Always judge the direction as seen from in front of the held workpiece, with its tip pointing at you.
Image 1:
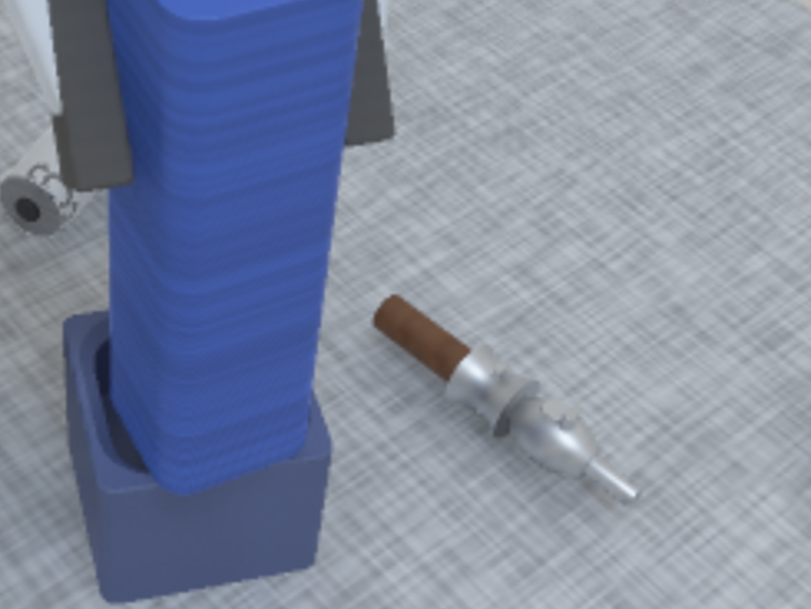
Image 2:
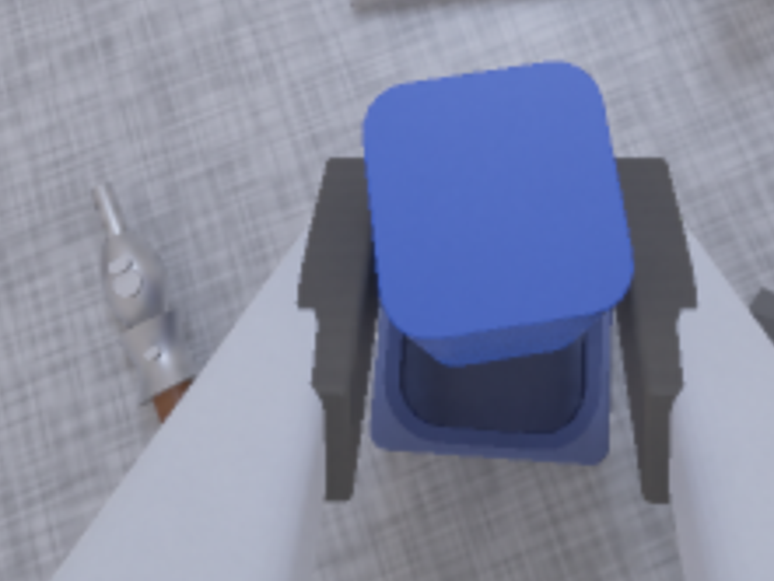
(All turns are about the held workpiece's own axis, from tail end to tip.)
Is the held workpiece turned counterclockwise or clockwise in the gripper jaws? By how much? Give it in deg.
Clockwise, 9 deg

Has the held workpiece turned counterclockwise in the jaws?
No
